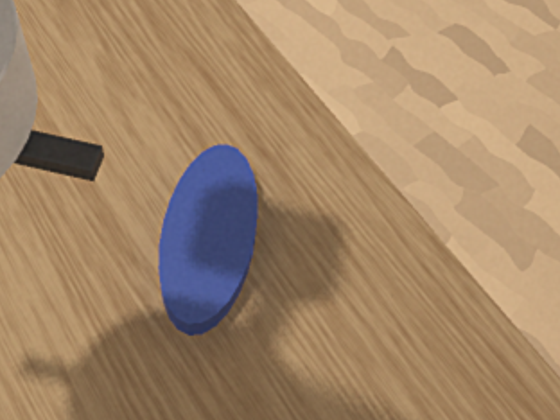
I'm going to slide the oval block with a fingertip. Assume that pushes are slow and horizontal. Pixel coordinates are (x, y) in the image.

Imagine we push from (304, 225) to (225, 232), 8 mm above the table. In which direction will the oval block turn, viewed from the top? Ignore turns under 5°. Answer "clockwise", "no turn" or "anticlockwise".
no turn

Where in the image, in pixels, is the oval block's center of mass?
(209, 235)

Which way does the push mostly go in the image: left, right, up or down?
left
